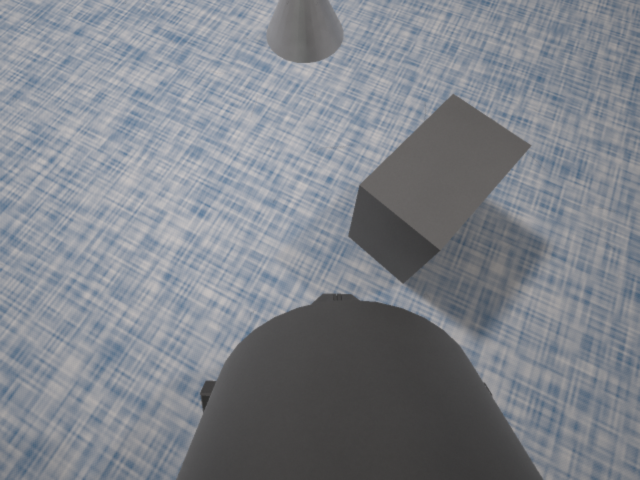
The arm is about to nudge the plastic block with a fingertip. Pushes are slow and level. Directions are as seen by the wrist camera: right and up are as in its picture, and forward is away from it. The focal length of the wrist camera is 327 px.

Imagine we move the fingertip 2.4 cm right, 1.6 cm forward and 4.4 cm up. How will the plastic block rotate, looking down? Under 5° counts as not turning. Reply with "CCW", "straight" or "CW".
CW

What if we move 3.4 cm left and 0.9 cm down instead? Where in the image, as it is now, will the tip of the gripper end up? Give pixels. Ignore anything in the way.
(268, 318)

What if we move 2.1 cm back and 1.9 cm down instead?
(339, 352)

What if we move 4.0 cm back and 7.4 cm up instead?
(342, 119)
